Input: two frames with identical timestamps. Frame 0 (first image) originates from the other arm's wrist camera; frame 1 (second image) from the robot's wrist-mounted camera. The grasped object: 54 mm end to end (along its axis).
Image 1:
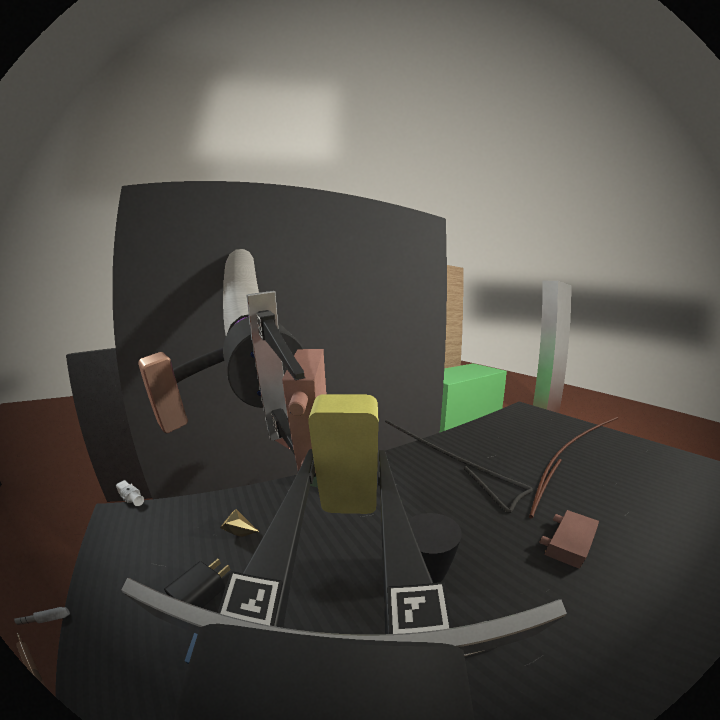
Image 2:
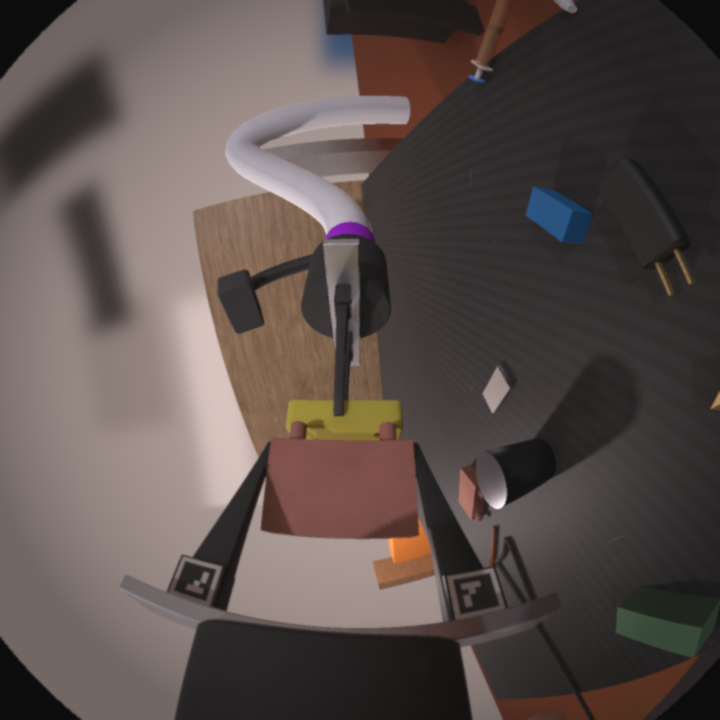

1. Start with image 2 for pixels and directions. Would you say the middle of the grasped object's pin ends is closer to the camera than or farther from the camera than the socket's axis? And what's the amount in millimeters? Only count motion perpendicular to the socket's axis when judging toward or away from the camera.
closer, 22 mm
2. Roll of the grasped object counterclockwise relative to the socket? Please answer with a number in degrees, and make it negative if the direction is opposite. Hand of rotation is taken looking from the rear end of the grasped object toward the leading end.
0
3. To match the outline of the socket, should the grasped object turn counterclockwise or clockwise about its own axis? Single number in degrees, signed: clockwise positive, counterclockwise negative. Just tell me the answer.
0
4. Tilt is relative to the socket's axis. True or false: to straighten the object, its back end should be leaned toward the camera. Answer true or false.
false
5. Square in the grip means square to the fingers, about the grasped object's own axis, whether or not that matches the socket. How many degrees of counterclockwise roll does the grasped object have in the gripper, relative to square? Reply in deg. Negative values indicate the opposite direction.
0
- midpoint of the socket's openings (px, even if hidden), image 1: [342, 448]
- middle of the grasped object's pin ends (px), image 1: [301, 444]
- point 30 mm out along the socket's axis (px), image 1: [347, 415]
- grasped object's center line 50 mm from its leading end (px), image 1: [313, 396]
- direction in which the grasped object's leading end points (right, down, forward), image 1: [0.04, 0.38, -0.92]
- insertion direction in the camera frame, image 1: [-0.01, 0.38, -0.93]
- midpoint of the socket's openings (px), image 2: [344, 435]
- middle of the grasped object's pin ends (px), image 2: [342, 425]
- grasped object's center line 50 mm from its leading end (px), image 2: [339, 529]
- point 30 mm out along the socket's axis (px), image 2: [342, 488]
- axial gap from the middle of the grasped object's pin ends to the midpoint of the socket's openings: 3 mm
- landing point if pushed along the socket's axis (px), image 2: [343, 420]
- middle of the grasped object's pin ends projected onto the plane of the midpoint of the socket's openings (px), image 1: [300, 448]
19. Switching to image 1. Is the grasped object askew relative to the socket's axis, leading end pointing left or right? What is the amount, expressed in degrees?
right, 3°
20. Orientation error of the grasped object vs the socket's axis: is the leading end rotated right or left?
right
